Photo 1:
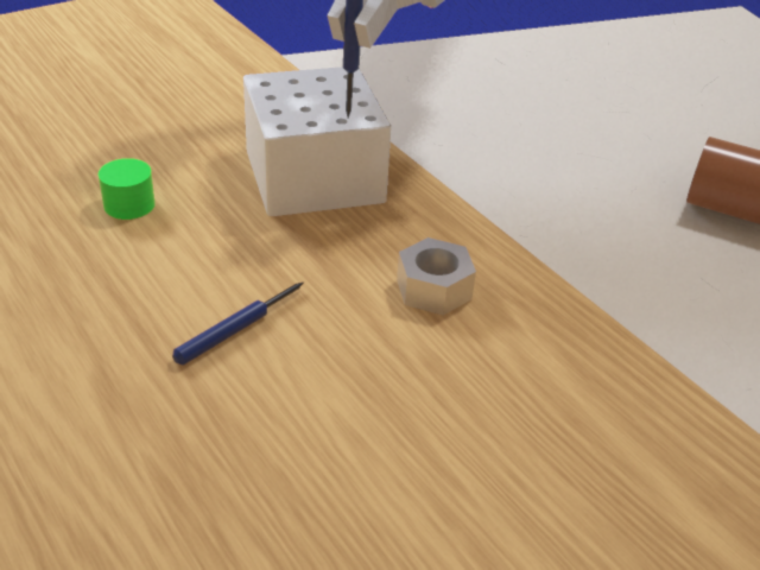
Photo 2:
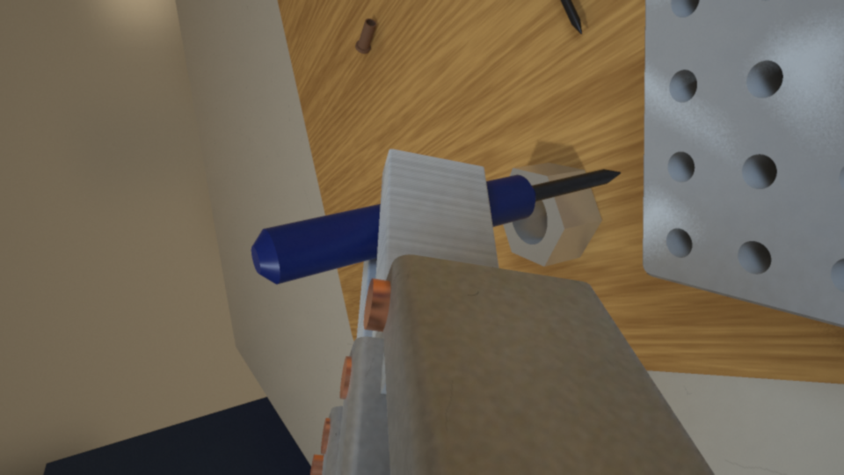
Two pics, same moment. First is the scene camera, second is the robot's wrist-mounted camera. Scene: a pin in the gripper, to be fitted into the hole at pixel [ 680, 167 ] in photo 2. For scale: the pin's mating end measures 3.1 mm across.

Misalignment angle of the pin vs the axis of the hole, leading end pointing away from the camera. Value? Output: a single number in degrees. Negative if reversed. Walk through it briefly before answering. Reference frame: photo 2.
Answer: If it were straight, the pin would be seen about 43° from end-on
It's seen about 41° from end-on
Its back end leans 43 - 41 = 2° toward the camera, so its leading end points away from the camera
So: 2
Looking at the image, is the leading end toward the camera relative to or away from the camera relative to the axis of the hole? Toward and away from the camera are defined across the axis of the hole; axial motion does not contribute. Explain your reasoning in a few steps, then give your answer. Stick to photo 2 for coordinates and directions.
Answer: Photo 2: leading end at [620, 172], hole at [680, 167]
Photo 1: leading end at [348, 118], hole at [341, 121]
Let g be the gap along the axis, d the offset away from photo 2's camera, and s the offset downward in photo 2
s ≈ -0.9 mm
In photo 2 it looks 11.1 mm out along the axis: 0.61 g + 0.79 d + 0.01 s = 11.1
In photo 1 it looks 1.4 mm out along the axis: 0.87 g - 0.45 d + 0.22 s = 1.4
Solving: g = 6.5 mm, d = 9.0 mm
So: away
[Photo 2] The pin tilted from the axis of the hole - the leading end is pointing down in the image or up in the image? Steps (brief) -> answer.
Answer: Leading end at [620, 172]
50 mm back along its center line: [405, 224]
If it were straight, that would be at [396, 211]
The difference has a component of 14.3 px down in the image
At about 6.29 px/mm, that's 14.3 / 6.29 = 2.3 mm
Its back end leans asin(2.3 / 50) = 3° that way, so its leading end points up in the image
So: up
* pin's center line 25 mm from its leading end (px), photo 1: [350, 70]
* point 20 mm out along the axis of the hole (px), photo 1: [342, 84]
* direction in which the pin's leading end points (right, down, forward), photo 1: [-0.07, 0.80, 0.59]
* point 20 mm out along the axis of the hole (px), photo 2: [604, 180]
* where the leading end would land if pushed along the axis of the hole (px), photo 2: [642, 169]
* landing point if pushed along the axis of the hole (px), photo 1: [347, 130]
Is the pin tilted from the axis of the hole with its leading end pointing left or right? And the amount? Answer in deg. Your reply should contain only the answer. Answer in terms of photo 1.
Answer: left, 1 degree
